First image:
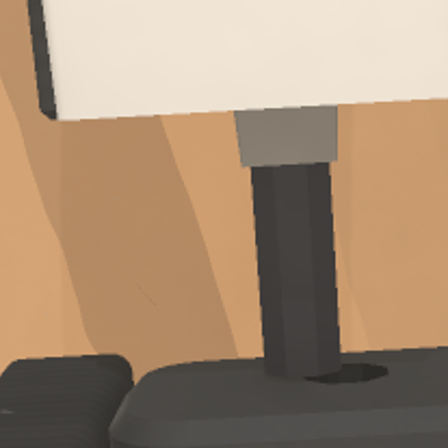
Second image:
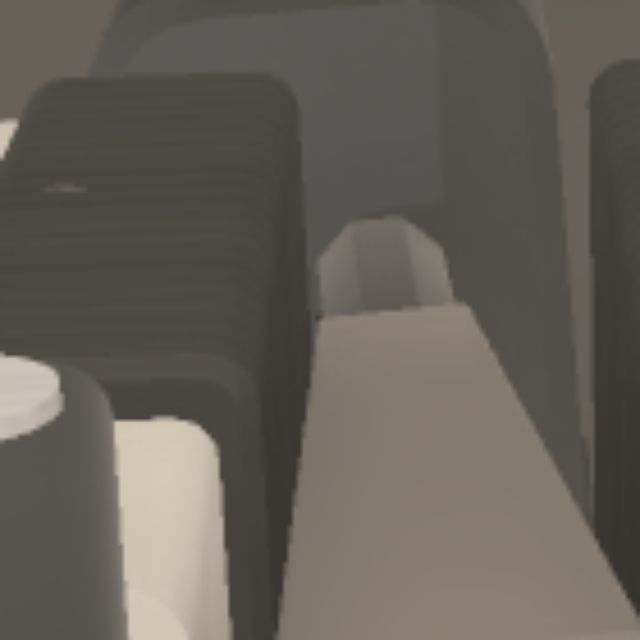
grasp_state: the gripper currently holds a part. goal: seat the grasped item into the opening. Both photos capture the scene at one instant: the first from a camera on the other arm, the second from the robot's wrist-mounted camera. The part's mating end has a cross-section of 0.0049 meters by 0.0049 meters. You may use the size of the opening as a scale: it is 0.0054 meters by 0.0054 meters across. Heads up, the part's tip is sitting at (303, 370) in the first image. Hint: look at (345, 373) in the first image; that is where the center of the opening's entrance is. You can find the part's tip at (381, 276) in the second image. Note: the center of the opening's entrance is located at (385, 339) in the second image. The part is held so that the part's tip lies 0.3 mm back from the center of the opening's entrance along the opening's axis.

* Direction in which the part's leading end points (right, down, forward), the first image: [0.06, 0.96, 0.26]
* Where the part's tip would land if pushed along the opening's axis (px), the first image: (304, 375)

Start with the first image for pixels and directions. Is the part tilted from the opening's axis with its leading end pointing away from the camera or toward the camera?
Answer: Toward

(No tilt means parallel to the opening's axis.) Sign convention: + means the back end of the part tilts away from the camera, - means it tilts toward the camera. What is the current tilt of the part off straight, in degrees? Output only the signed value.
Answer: +4

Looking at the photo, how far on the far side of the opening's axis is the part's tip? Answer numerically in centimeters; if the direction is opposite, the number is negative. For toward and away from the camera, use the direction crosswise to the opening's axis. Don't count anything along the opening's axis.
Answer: 0.02
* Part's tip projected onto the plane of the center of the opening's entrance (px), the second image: (381, 274)
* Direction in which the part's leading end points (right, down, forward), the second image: [-0.08, -0.38, 0.92]

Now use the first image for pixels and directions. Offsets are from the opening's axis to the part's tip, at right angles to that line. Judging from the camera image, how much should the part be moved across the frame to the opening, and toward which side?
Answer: 2.7 mm toward the right

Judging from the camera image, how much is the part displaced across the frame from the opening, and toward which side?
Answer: 2.7 mm toward the left
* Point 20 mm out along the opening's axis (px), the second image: (380, 534)

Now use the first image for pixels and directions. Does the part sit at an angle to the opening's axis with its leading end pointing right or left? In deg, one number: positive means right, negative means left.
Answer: 0
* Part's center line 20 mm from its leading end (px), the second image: (412, 458)
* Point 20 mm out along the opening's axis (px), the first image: (327, 48)
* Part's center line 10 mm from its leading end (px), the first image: (293, 213)
